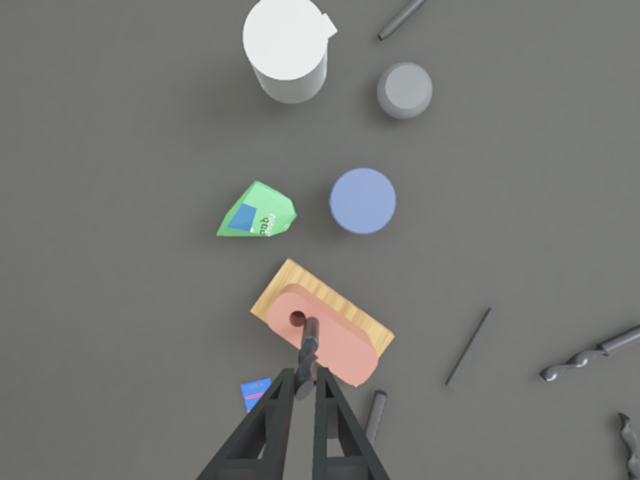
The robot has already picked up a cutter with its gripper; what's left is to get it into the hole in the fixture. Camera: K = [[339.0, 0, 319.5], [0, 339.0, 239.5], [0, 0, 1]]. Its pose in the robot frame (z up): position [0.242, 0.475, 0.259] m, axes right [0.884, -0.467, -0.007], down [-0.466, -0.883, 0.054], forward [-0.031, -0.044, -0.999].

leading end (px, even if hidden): [311, 323]
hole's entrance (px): [297, 318]
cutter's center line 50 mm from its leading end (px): [308, 353]
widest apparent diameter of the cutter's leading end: 12 px
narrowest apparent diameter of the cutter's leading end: 12 px
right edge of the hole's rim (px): [305, 320]
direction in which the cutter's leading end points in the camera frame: [0.01, -0.05, 1.00]
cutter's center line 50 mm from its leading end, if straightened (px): [308, 353]
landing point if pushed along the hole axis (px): [311, 323]
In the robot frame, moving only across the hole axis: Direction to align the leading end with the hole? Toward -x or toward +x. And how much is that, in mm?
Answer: -x, 6.8 mm
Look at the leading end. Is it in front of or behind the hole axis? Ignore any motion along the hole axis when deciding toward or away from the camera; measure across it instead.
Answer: behind
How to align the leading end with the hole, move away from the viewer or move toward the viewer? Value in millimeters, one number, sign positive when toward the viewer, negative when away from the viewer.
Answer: 1.3
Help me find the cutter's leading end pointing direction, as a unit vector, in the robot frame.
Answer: [0.00, 0.00, -1.00]
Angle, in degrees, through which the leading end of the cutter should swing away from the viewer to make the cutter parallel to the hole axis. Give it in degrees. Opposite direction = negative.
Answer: 0
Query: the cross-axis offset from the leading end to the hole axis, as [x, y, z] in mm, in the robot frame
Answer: [-6.8, 7.0, 0.0]
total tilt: 0°
